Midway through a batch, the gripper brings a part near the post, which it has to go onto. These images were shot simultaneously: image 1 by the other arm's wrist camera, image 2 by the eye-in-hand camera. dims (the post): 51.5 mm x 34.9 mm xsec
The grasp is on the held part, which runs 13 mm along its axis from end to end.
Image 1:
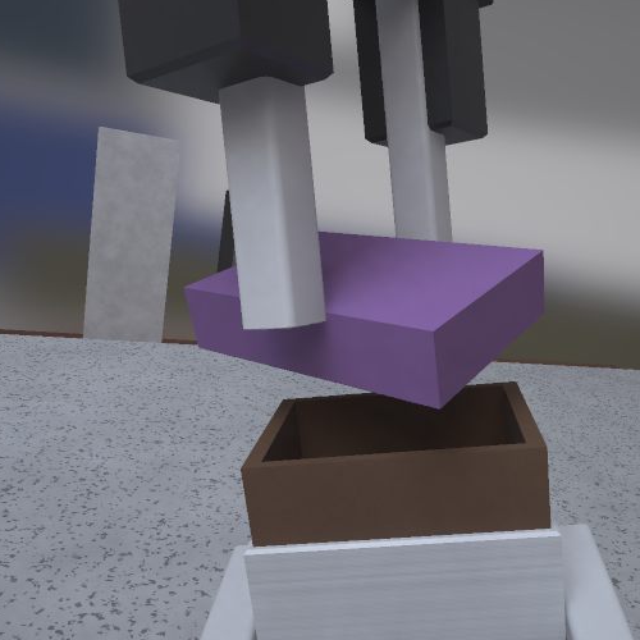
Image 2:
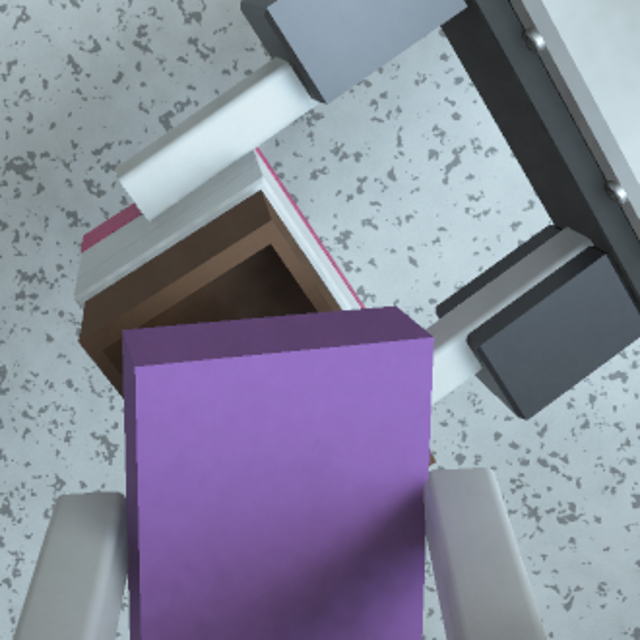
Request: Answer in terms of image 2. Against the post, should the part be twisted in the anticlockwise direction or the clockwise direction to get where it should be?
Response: anticlockwise

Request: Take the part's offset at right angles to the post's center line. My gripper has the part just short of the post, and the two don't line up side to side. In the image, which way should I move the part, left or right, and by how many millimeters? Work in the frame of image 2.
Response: Right, 3 mm

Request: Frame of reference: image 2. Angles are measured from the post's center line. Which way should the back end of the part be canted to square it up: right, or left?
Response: It should be canted left.

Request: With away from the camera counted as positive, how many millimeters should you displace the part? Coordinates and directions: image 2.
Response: -5 mm

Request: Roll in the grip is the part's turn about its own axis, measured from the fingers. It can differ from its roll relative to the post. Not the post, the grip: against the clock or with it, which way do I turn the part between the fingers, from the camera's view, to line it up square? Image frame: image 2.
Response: against

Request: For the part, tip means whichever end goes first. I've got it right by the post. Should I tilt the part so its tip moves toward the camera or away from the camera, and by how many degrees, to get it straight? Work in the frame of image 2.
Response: Tip toward the camera, 4°

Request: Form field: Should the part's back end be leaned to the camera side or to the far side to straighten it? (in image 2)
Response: The back end should be leaned 4° to the far side.

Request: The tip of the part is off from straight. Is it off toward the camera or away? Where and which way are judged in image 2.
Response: away
